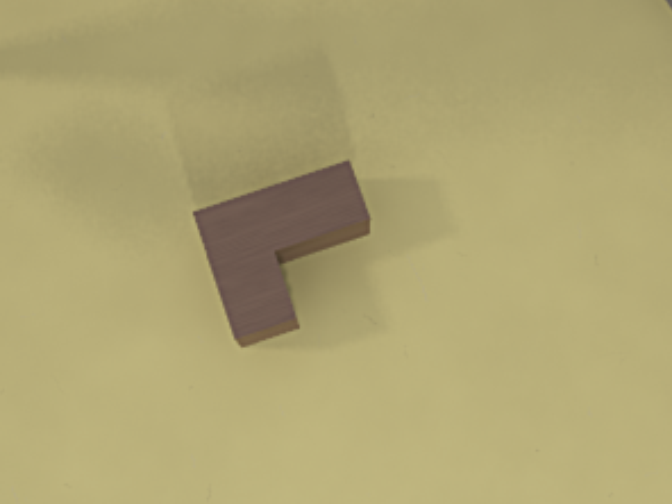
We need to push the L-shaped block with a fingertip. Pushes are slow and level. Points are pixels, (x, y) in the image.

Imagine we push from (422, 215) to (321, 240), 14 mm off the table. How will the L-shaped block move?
It slides along with almost no turn.
